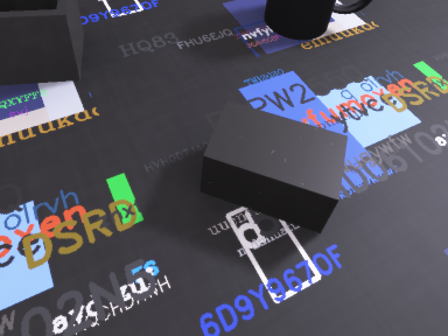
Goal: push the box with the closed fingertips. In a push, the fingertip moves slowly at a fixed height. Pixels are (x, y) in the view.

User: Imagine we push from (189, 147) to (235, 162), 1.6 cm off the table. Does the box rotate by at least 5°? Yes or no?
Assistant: No
